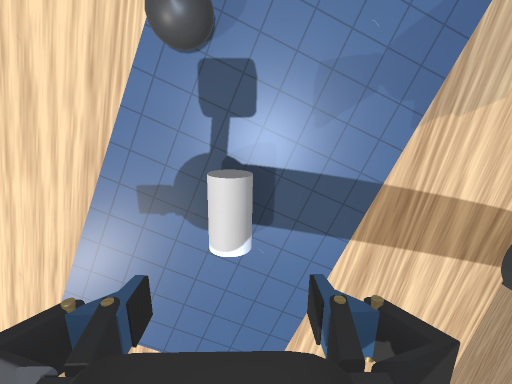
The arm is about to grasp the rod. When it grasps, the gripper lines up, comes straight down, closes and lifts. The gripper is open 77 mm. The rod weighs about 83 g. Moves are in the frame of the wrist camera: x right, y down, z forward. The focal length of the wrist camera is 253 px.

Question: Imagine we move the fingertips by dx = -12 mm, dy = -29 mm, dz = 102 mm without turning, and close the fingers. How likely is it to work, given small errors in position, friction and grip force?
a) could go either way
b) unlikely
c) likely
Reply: a

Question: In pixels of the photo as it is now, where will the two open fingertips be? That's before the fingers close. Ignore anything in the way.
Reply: [184, 215] and [270, 215]
